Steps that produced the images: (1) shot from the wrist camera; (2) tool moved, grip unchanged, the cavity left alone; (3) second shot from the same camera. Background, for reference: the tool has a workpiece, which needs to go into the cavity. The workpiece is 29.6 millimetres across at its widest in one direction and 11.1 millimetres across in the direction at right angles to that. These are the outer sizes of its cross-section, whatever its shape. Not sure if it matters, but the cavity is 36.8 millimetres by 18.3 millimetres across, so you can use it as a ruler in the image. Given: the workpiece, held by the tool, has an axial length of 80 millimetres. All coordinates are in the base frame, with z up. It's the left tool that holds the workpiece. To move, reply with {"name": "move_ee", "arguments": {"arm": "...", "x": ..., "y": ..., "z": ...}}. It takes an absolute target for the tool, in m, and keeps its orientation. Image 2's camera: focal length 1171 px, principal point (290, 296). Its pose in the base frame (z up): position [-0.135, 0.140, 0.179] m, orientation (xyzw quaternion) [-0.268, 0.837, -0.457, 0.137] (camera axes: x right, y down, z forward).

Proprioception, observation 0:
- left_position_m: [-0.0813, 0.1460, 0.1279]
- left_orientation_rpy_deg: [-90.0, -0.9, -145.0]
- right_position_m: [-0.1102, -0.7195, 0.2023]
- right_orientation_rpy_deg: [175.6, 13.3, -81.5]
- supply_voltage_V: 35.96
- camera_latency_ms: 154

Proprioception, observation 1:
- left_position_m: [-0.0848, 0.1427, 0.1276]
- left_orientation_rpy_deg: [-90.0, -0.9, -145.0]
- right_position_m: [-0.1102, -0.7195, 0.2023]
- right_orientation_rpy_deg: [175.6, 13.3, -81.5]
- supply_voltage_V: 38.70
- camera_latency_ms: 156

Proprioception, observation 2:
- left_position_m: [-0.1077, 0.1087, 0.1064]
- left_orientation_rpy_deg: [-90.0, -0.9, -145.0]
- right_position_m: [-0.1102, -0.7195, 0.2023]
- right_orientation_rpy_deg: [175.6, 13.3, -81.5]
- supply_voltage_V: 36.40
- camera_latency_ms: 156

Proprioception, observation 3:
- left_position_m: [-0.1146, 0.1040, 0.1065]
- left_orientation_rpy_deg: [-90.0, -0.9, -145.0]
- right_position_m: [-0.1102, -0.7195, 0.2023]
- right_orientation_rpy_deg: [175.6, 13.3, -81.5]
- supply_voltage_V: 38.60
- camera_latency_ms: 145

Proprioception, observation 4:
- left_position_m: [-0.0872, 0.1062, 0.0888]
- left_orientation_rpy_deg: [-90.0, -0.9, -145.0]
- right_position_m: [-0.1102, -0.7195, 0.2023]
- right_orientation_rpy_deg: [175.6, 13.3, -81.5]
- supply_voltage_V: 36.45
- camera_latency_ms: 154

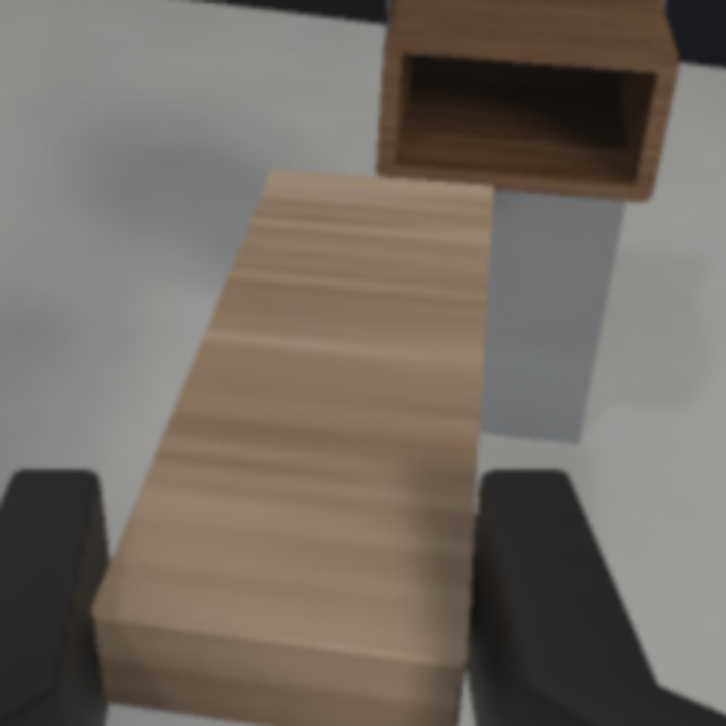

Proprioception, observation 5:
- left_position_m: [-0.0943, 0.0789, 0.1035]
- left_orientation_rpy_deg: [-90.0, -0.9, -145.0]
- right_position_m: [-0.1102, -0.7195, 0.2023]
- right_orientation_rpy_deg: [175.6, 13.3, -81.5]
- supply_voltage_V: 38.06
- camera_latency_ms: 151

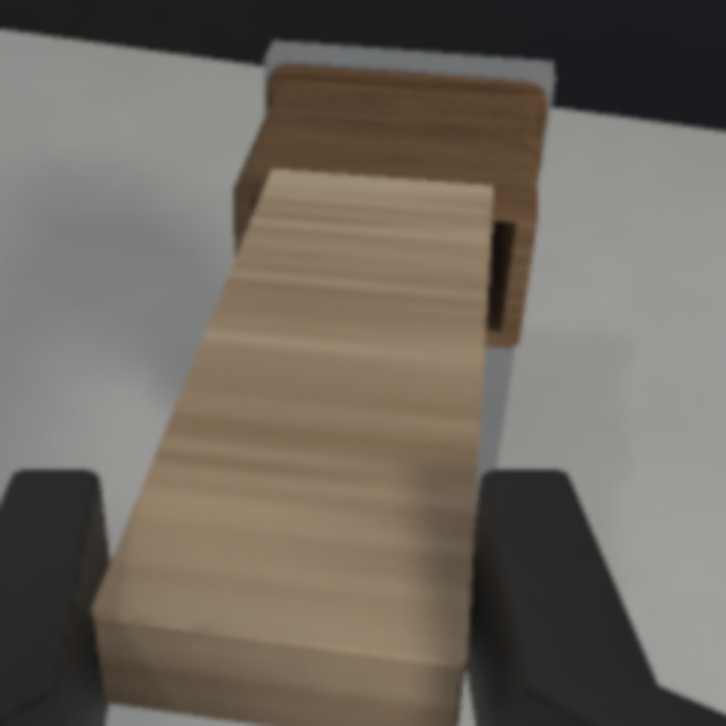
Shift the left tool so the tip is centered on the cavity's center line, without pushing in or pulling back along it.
{"name": "move_ee", "arguments": {"arm": "left", "x": -0.0945, "y": 0.0788, "z": 0.0931}}

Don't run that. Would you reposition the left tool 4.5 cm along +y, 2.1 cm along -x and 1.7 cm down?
{"name": "move_ee", "arguments": {"arm": "left", "x": -0.1153, "y": 0.1239, "z": 0.0865}}
